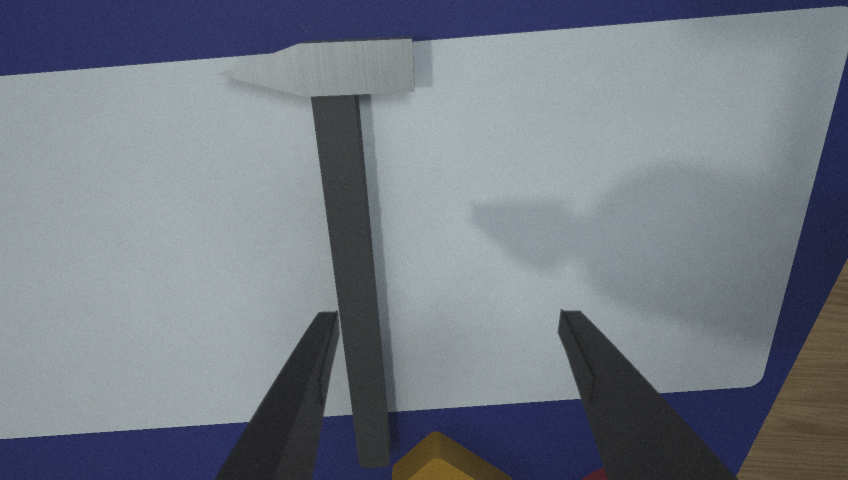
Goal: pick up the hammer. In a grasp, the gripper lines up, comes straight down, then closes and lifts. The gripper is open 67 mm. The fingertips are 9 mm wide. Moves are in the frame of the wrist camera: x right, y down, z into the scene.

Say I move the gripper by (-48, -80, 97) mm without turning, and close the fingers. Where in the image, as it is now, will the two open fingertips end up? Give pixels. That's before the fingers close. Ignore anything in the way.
(274, 127) and (409, 127)

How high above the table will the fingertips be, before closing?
12 mm

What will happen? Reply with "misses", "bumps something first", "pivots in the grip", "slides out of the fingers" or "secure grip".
secure grip

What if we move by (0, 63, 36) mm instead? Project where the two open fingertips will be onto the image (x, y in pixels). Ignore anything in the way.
(354, 474) and (533, 473)

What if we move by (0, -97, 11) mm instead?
(344, 17) and (549, 17)

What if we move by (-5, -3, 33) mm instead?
(340, 298) and (521, 298)

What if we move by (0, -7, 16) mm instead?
(347, 294) and (546, 293)

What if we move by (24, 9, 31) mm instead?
(418, 334) and (600, 332)

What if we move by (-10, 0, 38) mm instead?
(329, 305) and (505, 305)

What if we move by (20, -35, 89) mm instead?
(410, 218) and (550, 218)

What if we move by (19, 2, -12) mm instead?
(401, 337) and (638, 335)
